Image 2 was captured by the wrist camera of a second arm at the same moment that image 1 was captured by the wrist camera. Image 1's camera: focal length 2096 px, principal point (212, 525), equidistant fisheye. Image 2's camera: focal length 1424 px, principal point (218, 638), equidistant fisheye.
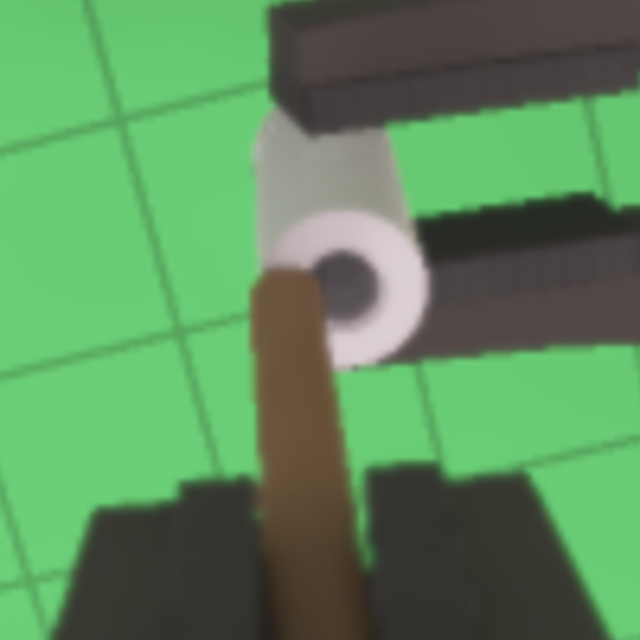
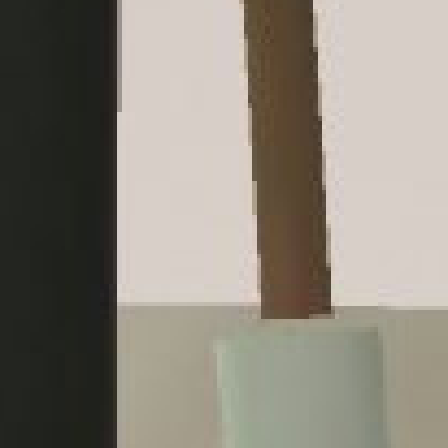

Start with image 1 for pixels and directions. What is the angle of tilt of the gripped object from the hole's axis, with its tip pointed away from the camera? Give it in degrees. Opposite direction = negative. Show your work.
Tip at (285, 300)
50 mm back along its center line: (312, 545)
If it were straight, that would be at (304, 569)
The difference has a component of 23.2 px closer to the camera
At about 13.31 px/mm, that's 23.2 / 13.31 = 1.7 mm
Its rear end leans asin(1.7 / 50) = 2° that way, so its tip points farther from the camera
So: 2

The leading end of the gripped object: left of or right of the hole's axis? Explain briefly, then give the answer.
Tip at (285, 300), hole at (342, 289)
Gap along the axis ≈ 1.5 mm
Pushed straight in, it lands at (285, 294)
Its miss has a component of 57.8 px left
Scale that way ≈ 11.27 px/mm
Offset = 57.8 / 11.27 = 5.1 mm
So: left
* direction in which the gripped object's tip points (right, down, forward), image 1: [0.00, -0.42, 0.91]
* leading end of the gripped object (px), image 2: (296, 318)
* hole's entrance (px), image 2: (297, 334)
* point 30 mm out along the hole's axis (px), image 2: (266, 11)
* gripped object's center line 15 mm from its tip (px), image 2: (287, 160)
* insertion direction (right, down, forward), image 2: [0.09, 0.97, 0.21]
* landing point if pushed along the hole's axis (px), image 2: (298, 334)

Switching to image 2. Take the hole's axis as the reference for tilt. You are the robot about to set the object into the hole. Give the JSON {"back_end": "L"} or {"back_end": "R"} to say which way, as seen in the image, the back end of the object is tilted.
{"back_end": "R"}

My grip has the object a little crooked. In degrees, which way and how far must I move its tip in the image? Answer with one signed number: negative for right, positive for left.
-2°

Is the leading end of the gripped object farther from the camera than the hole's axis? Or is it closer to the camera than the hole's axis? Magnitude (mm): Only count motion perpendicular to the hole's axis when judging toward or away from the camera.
5.1 mm farther

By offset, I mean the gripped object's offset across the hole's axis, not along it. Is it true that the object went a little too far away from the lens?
Yes
